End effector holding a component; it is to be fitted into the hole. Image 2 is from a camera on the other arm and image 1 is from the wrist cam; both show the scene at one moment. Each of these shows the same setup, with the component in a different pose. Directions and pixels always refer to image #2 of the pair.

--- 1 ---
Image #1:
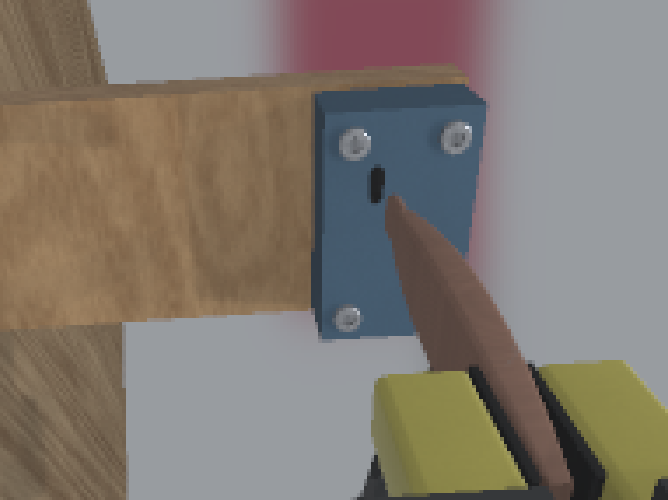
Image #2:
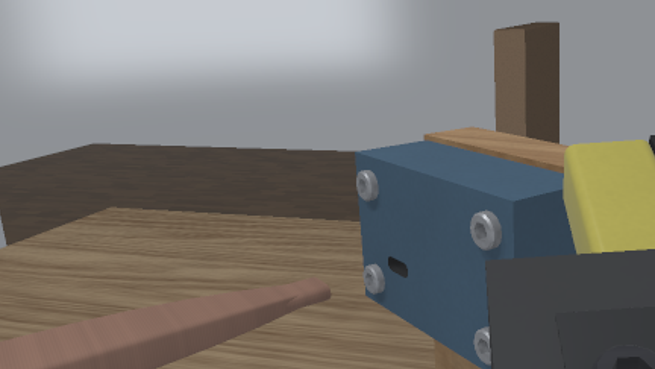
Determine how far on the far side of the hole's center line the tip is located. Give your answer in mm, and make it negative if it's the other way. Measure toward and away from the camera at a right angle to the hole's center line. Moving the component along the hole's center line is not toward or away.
0.1
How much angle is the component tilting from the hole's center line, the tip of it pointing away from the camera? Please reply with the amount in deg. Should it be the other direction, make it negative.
0
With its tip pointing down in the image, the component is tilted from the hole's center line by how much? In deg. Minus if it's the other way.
0
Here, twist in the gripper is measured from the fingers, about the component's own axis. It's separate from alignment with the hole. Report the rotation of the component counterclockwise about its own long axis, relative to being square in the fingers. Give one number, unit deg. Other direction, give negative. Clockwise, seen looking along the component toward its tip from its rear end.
0
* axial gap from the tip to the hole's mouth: 15.0 mm

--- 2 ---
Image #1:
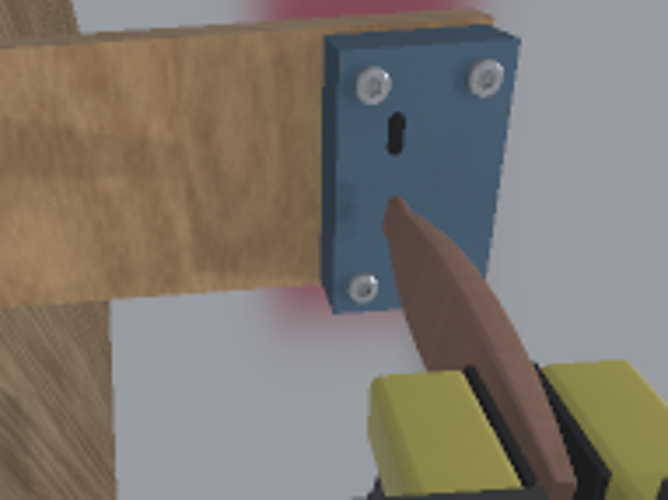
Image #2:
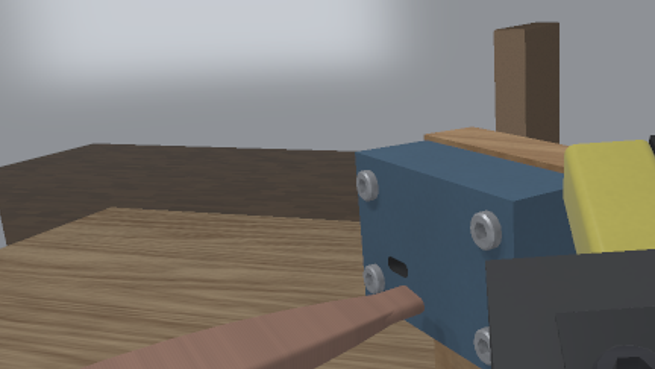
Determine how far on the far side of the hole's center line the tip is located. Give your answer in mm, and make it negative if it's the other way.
-10.9
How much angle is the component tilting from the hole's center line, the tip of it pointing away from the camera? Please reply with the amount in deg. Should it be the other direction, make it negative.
0
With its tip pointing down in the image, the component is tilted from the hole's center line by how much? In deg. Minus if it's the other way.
-2
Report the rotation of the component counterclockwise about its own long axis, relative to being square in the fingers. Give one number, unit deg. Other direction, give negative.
-11
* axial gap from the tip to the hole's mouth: 4.5 mm

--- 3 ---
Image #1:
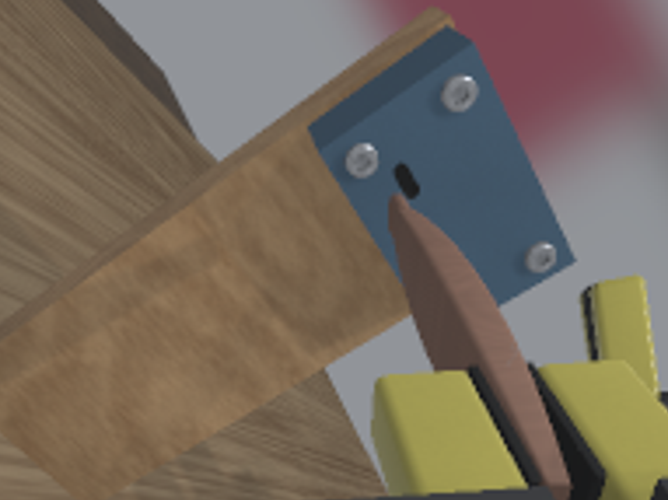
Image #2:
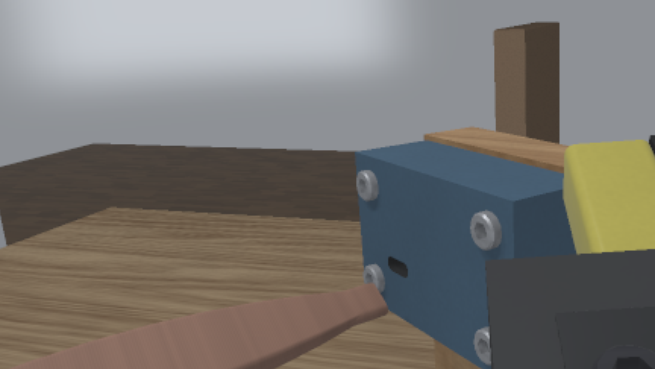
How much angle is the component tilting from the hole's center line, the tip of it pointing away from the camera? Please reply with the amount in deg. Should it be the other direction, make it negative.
0
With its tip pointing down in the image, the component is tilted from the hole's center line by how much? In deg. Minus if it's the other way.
-1
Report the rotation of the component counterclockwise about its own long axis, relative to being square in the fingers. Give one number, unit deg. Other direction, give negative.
0
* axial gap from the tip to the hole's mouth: 5.1 mm

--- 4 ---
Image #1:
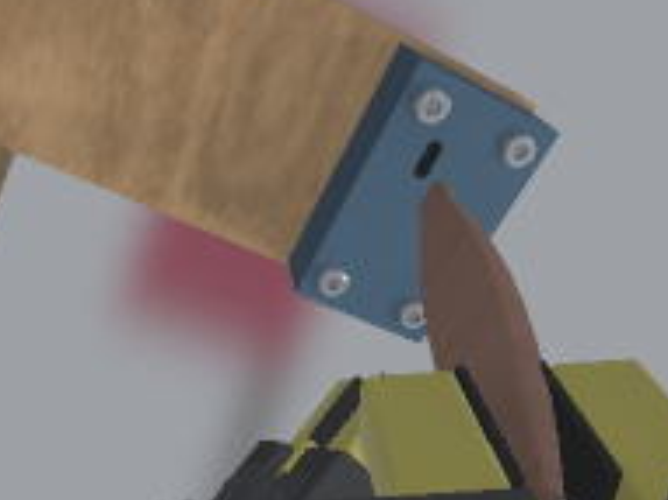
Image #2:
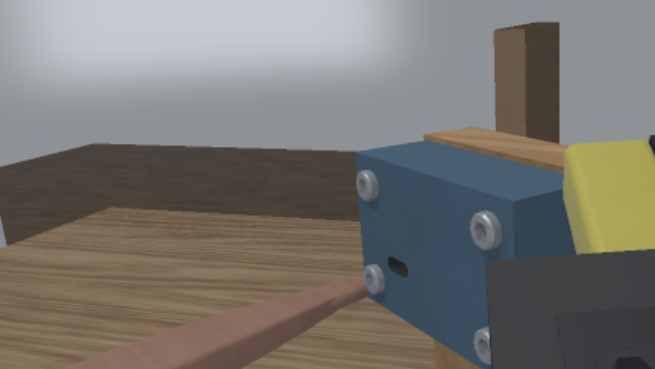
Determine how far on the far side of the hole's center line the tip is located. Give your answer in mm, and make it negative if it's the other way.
-3.4
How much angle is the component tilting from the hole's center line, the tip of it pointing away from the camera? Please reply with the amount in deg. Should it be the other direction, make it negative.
3
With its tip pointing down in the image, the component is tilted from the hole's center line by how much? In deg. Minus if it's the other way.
-6
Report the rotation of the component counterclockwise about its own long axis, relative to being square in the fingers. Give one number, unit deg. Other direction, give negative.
-27
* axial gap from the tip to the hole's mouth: 10.2 mm

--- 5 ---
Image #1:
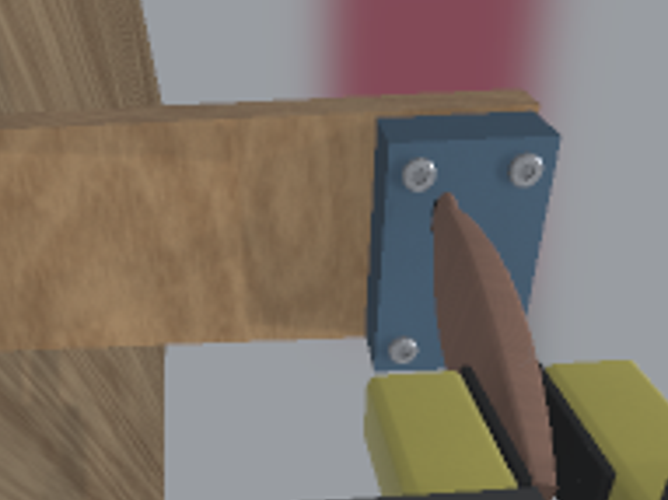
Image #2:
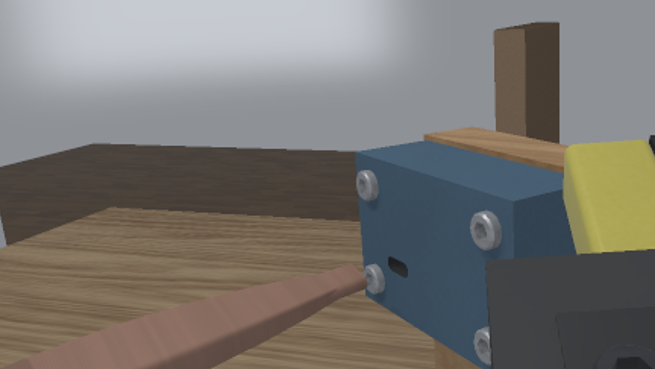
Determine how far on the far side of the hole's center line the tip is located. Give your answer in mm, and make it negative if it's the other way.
3.7
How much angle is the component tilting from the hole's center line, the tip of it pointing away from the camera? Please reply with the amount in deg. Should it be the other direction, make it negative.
-2
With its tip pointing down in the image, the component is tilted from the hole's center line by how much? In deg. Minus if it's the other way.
-4
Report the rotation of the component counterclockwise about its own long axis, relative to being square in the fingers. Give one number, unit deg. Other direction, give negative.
-12
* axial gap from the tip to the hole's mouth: 6.3 mm

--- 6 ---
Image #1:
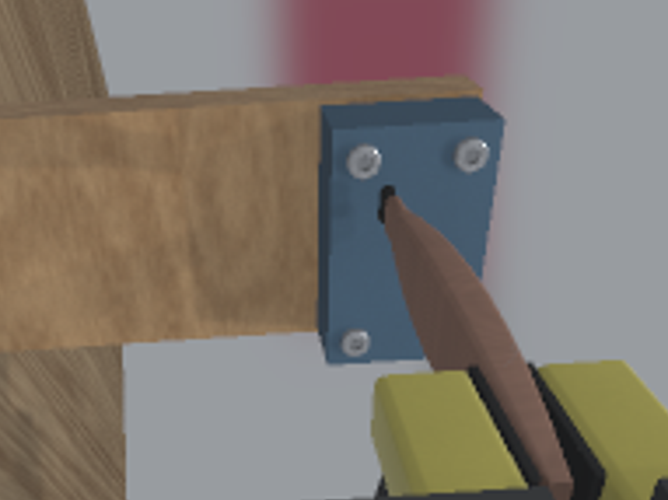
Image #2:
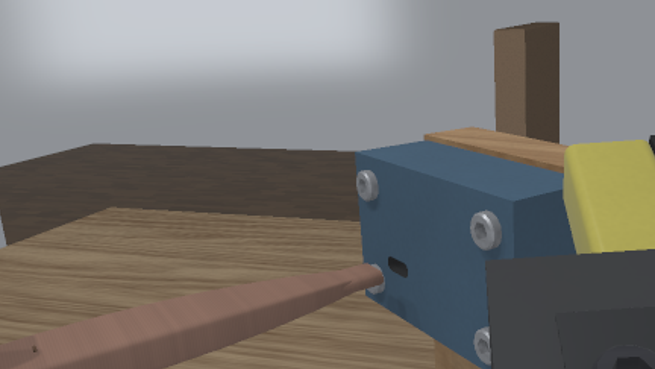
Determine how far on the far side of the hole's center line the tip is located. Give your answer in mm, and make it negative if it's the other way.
0.0
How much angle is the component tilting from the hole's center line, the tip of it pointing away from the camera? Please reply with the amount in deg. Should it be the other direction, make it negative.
0
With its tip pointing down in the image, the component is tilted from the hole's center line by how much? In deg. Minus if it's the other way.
0
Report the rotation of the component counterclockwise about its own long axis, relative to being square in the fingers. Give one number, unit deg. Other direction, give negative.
0
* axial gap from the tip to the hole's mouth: 4.9 mm
